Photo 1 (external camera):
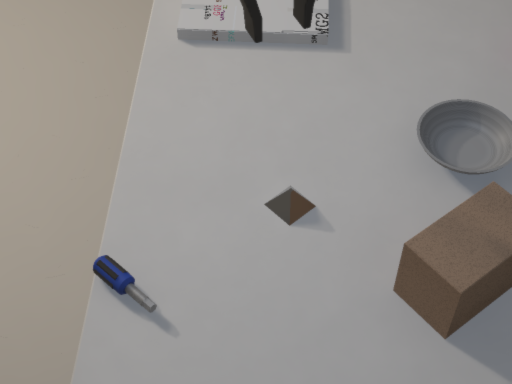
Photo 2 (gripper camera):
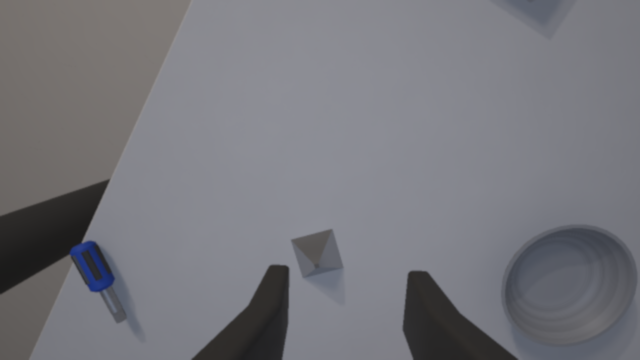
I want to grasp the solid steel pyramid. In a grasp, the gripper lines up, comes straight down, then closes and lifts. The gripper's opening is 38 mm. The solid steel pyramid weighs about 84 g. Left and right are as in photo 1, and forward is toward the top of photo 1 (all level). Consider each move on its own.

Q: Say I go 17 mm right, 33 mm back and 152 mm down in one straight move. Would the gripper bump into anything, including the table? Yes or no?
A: No

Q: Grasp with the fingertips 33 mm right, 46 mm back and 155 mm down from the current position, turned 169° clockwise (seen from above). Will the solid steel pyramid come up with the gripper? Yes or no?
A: No

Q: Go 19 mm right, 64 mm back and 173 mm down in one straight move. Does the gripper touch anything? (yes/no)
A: yes

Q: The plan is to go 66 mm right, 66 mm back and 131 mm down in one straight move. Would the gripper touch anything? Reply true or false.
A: false
